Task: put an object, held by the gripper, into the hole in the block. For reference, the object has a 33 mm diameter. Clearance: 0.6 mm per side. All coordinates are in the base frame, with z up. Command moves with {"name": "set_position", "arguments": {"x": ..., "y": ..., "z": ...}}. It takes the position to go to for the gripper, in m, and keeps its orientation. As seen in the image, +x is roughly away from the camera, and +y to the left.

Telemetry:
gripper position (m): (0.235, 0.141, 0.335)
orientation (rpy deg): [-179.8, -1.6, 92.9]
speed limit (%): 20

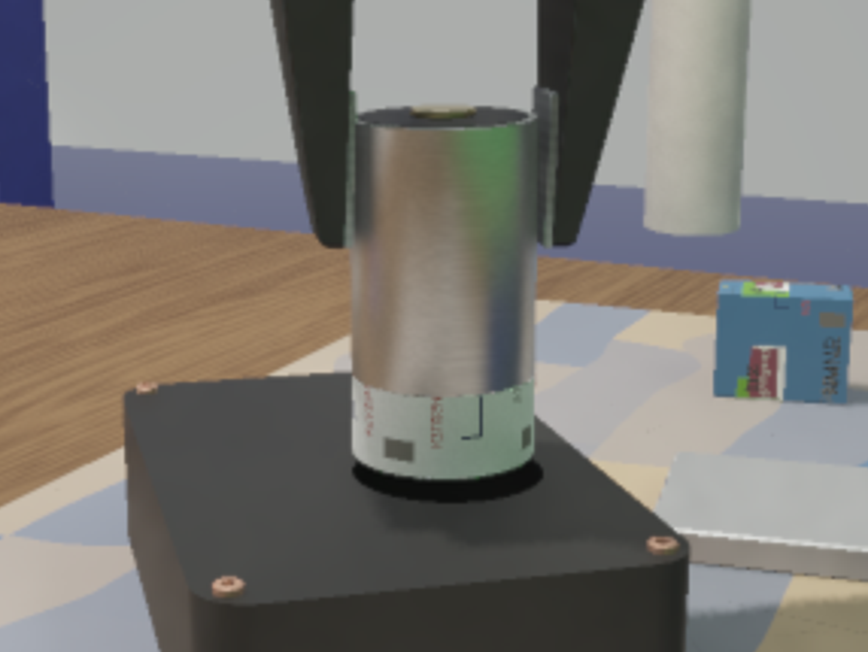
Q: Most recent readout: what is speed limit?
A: 20%
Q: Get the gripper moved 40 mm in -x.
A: {"name": "set_position", "arguments": {"x": 0.195, "y": 0.141, "z": 0.335}}
